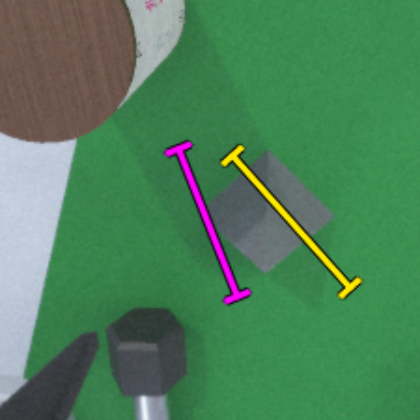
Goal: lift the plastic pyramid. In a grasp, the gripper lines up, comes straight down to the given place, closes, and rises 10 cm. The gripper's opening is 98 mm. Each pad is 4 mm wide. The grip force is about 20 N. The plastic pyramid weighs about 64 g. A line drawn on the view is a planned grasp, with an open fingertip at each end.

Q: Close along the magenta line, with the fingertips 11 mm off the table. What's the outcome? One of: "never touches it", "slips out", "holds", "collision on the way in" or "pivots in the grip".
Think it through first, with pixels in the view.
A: Open fingertips: (178, 148) and (237, 296)
Way in: clear.
The fingers overlap it by 2 mm from their tips.
They meet a corner or a slope.
That's too steep for friction to hold.
Answer: slips out
